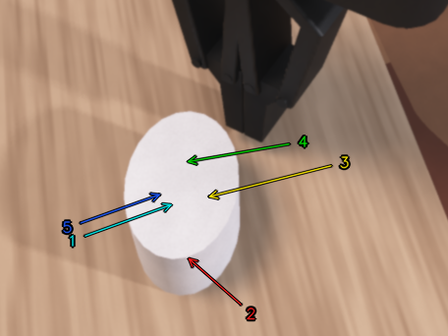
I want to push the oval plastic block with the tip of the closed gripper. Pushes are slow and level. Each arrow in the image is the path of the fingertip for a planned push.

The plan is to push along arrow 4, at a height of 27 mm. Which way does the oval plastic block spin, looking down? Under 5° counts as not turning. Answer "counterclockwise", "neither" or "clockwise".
counterclockwise

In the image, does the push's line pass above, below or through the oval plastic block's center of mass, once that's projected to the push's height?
Above it

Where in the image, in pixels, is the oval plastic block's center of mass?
(185, 202)

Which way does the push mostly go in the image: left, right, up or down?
left

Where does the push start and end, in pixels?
From (289, 144) to (188, 161)
